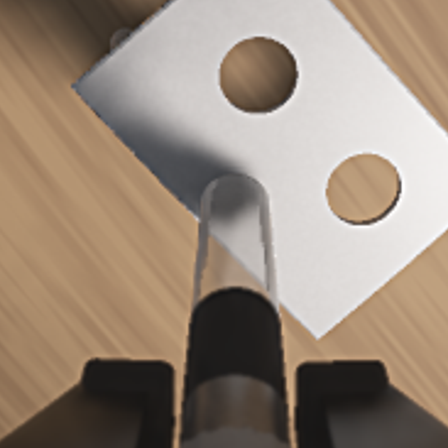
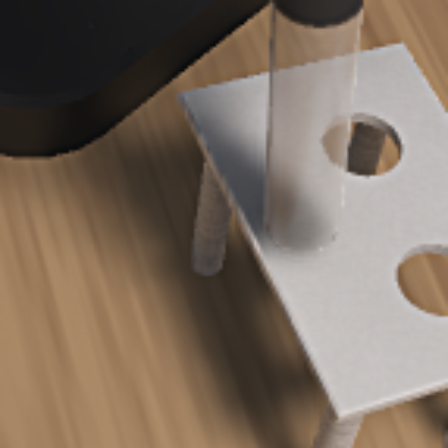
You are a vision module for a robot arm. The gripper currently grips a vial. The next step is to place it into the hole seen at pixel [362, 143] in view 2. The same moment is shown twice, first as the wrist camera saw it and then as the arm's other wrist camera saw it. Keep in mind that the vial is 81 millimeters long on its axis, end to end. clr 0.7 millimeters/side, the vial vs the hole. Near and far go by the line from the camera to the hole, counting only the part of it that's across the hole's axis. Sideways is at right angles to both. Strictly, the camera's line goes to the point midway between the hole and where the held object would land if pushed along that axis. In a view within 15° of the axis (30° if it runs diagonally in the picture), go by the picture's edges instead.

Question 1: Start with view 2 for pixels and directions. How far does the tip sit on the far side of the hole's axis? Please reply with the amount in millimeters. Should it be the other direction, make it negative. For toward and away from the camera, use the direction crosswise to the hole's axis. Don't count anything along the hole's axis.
-17.6
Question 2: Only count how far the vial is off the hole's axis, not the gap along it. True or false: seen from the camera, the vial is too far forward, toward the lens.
True
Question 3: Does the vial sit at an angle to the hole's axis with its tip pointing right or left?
Right
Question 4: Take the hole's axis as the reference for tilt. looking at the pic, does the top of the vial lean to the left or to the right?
left
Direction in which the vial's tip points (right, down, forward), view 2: [0.03, 0.48, 0.88]
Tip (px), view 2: (301, 226)
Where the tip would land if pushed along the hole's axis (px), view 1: (234, 199)
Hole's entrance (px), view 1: (258, 75)
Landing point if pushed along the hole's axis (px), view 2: (299, 234)
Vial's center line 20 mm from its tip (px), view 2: (309, 120)
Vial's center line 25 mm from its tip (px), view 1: (235, 273)
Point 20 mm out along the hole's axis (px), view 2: (390, 42)
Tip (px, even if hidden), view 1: (235, 203)
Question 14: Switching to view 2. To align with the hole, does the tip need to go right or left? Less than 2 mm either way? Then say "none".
Right
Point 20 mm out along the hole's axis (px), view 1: (278, 111)
